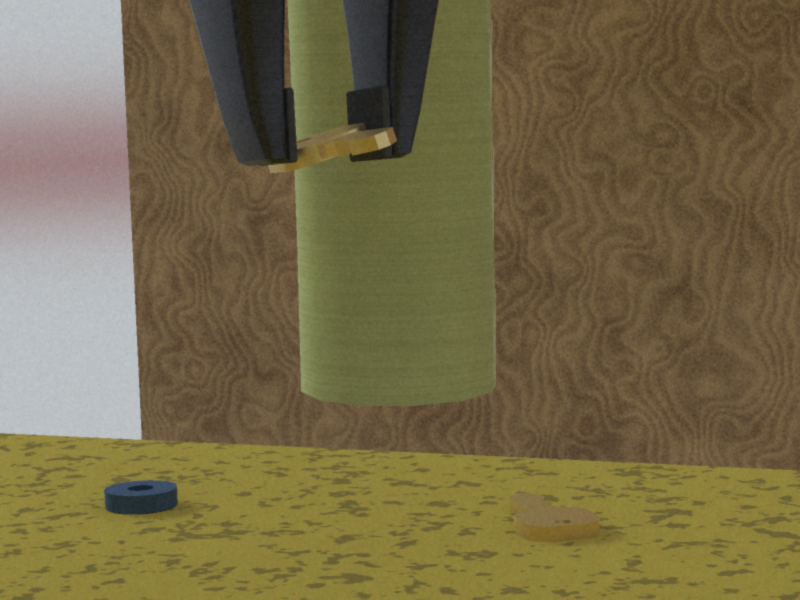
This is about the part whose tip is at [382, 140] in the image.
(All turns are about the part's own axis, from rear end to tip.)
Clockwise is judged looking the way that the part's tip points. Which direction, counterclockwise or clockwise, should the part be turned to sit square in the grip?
Counterclockwise

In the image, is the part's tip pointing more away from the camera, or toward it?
Toward

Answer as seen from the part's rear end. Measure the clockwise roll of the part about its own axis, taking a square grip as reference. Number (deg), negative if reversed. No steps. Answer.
16

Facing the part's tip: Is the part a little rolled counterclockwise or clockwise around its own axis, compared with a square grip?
Counterclockwise
